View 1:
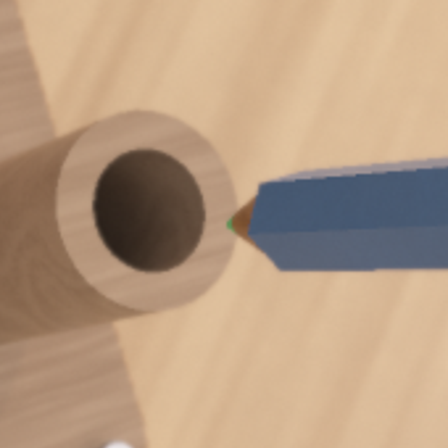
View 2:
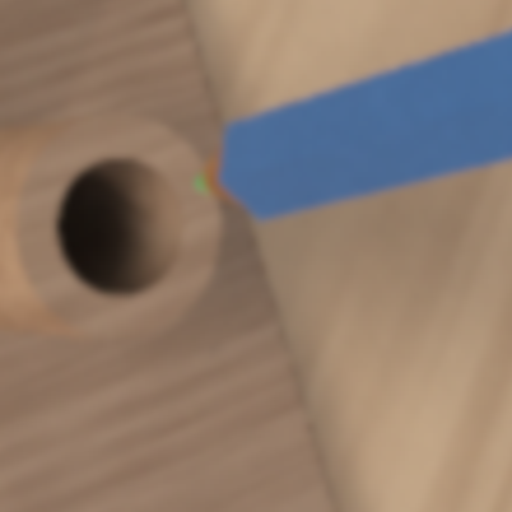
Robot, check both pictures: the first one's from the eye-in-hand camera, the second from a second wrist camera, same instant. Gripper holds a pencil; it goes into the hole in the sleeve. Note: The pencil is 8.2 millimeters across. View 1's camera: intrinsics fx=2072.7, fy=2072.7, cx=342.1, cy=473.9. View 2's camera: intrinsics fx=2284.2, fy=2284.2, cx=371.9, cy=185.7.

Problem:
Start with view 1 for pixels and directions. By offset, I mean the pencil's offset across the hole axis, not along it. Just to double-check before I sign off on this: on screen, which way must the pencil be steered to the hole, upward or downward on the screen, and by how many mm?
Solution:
Upward, 3 mm
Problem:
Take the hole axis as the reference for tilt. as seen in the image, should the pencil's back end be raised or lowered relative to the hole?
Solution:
it should be raised.
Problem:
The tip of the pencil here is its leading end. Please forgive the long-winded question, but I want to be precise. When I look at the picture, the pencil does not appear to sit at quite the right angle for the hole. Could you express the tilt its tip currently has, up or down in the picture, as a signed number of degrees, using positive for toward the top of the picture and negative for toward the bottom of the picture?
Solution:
+5.7°
